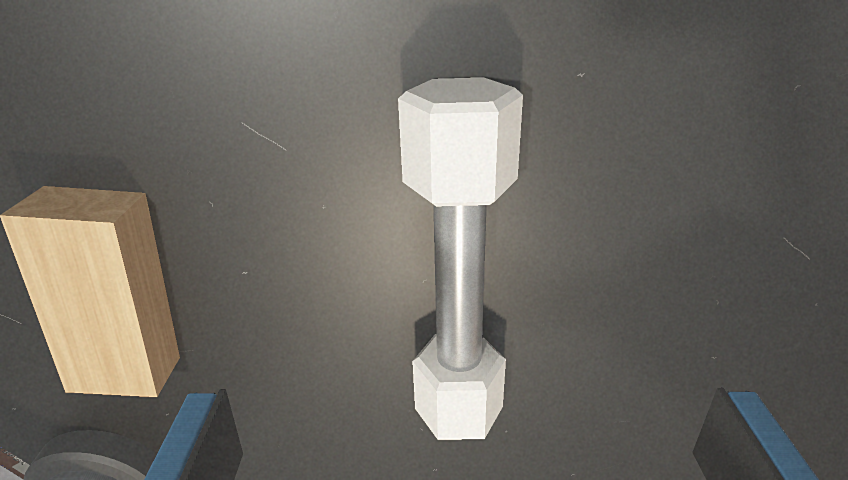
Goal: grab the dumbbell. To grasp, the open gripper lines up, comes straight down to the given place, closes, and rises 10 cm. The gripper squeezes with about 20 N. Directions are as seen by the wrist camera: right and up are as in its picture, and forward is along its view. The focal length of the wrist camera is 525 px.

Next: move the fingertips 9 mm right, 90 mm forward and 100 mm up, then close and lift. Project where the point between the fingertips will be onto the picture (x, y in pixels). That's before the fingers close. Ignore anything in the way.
(472, 92)

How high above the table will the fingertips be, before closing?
24 mm

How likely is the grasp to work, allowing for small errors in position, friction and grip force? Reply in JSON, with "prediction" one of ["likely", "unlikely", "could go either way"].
{"prediction": "unlikely"}

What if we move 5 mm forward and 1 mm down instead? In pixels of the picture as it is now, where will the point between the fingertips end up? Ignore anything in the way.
(467, 419)

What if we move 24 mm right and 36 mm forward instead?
(541, 379)
